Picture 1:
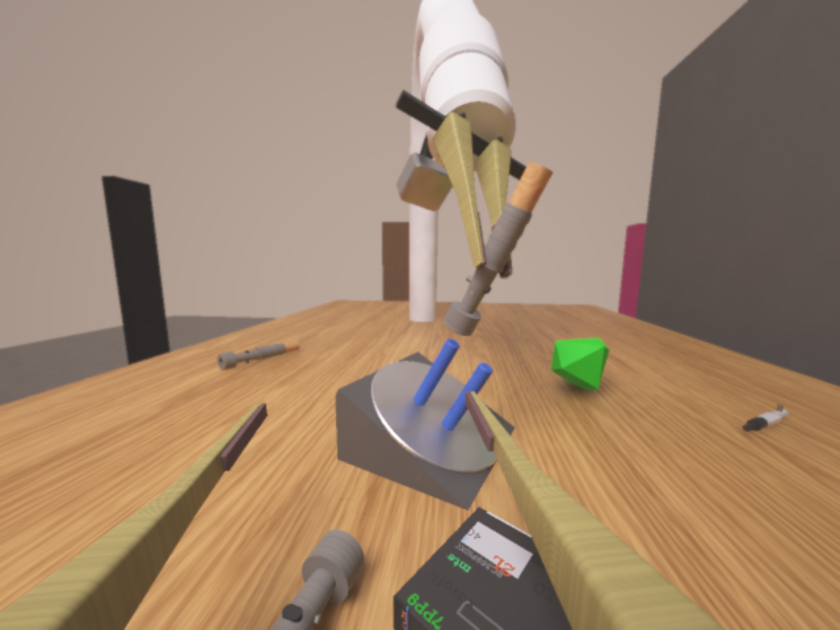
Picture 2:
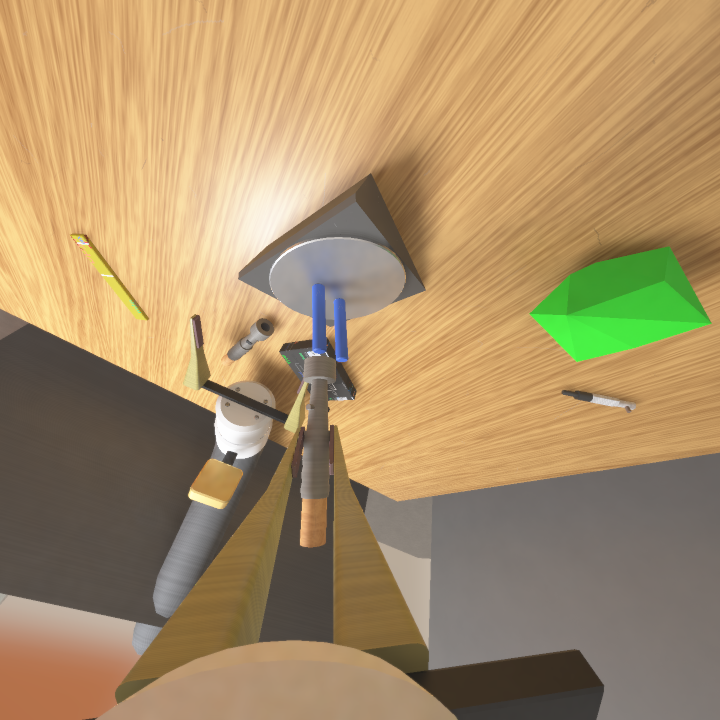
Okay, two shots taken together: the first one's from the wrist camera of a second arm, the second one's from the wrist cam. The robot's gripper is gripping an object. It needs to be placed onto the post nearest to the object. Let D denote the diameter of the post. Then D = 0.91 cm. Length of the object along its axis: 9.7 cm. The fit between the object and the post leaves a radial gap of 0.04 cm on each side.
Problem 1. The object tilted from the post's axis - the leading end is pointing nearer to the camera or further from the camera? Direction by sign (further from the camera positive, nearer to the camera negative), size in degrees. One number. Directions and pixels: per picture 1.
+2
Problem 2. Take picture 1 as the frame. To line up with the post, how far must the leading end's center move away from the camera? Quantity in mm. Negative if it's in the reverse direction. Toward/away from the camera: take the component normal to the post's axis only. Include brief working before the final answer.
Picture 1: leading end at [457, 327], post at [453, 342]
Picture 2: leading end at [320, 360], post at [319, 351]
Let g be the gap along the axis, d the offset away from picture 1's camera, and s the offset to the right in picture 1
s ≈ -2.8 mm
In picture 1 it looks 9.4 mm out along the axis: 0.92 g + 0.4 d = 9.4
In picture 2 it looks 5.7 mm out along the axis: 0.93 g - 0.3 d + 0.2 s = 5.7
Solving: g = 8.2 mm, d = 4.6 mm
Answer: -4.6
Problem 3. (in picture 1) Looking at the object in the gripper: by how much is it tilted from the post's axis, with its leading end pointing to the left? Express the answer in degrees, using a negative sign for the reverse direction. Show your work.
Leading end at [457, 327]
50 mm back along its center line: [496, 253]
If it were straight, that would be at [500, 254]
The difference has a component of 3.9 px to the left
At about 1.82 px/mm, that's 3.9 / 1.82 = 2.1 mm
Its rear end leans asin(2.1 / 50) = 2° that way, so its leading end points to the right
Answer: -2
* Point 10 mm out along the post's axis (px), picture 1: [461, 329]
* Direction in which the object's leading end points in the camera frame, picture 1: [-0.38, 0.83, 0.41]
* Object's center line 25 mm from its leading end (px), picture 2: [318, 400]
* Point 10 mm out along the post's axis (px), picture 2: [319, 366]
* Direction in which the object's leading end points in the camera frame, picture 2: [-0.01, -0.95, 0.32]
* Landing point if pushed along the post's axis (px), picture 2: [320, 348]
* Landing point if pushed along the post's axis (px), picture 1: [451, 337]
